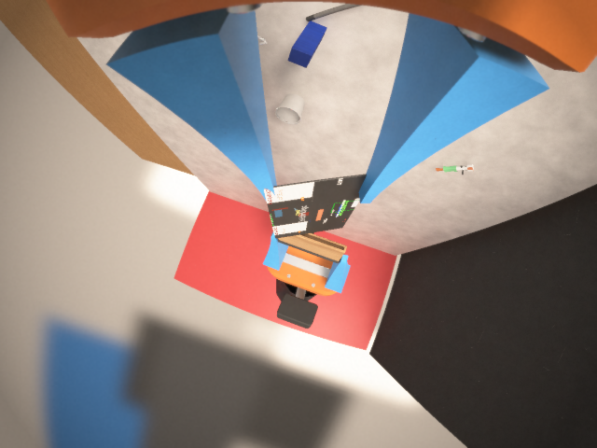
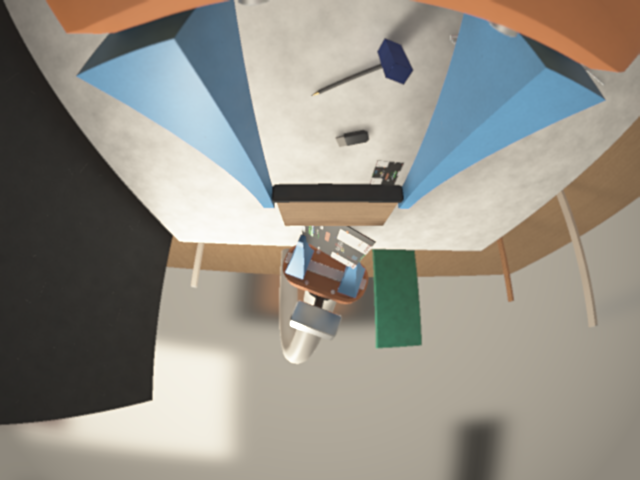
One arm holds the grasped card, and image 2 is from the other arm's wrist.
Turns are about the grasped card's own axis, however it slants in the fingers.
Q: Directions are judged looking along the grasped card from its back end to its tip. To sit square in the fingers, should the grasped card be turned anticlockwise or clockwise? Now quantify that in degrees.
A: 10.0 deg clockwise
